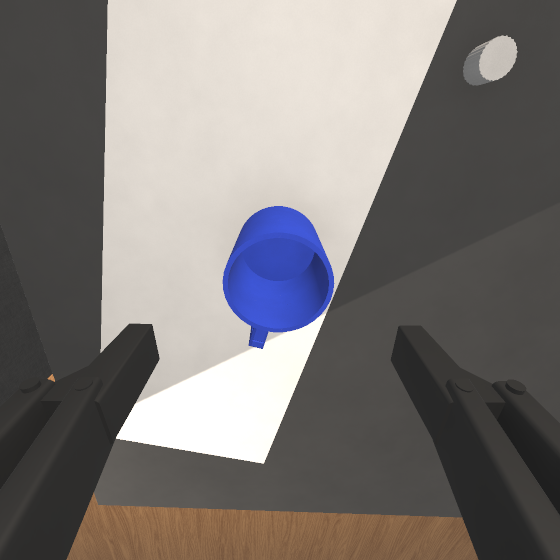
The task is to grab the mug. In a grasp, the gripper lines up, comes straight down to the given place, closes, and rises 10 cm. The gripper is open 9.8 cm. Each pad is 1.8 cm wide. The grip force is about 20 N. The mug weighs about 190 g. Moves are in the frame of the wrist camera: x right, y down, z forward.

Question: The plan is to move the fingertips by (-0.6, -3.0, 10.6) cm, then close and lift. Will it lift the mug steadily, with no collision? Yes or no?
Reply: Yes

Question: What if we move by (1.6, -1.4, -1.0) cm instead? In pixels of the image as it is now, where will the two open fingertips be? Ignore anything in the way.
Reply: (186, 312) and (446, 314)

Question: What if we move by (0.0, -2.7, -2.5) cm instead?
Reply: (121, 276) and (425, 279)

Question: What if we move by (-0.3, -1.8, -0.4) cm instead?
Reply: (144, 299) and (389, 301)
